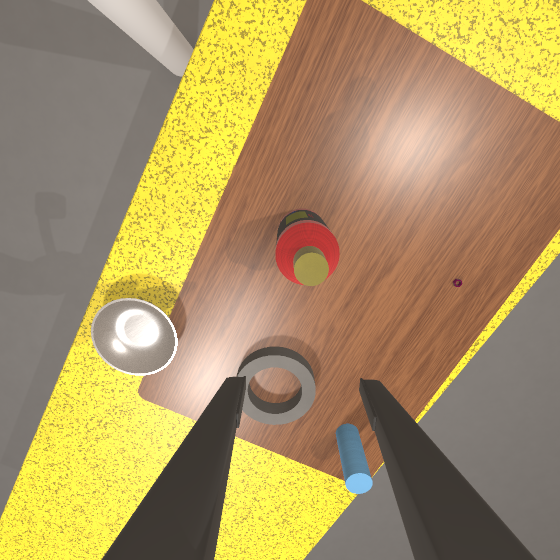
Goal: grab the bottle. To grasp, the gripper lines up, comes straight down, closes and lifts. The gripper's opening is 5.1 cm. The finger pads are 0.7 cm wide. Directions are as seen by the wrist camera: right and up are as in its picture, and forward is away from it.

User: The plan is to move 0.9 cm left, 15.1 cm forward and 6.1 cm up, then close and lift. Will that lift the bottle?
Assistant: No

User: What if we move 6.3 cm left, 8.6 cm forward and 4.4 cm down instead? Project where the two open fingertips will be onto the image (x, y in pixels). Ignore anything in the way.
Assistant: (167, 408) and (240, 409)

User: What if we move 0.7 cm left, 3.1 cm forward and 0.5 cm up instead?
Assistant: (239, 355) and (334, 356)
